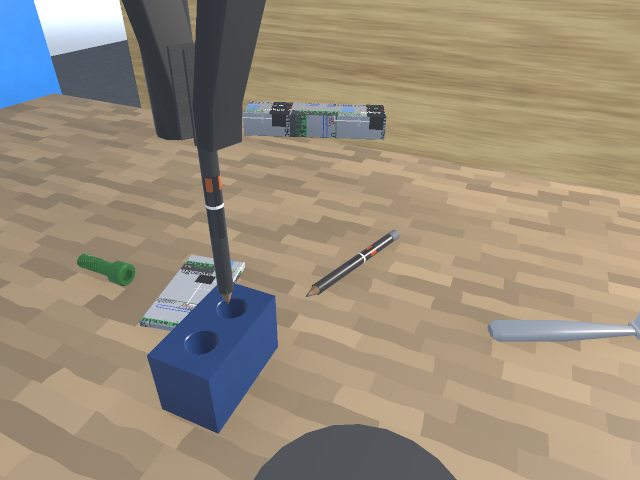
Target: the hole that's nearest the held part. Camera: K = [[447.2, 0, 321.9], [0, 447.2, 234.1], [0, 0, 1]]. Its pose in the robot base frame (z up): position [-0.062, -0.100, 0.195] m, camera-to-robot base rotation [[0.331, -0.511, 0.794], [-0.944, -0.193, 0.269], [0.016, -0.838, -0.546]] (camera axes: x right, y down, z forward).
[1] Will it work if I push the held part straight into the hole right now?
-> Yes. It's lined up and straight, so slide it straight in.
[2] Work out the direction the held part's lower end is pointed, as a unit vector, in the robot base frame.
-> [0.00, 0.00, -1.00]
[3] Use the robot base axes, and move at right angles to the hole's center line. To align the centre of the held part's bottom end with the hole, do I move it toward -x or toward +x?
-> +x
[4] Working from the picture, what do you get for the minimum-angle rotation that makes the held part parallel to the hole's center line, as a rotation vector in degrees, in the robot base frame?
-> [0, 0, 0]
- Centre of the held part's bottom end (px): (227, 304)
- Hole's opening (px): (231, 307)
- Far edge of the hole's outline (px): (230, 298)
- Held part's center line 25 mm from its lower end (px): (222, 264)
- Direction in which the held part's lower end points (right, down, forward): [-0.01, 0.84, 0.54]
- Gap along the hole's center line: 3.8 mm
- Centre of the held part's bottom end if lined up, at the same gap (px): (231, 302)
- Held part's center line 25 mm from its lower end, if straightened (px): (222, 264)
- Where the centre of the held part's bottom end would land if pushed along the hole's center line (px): (228, 309)
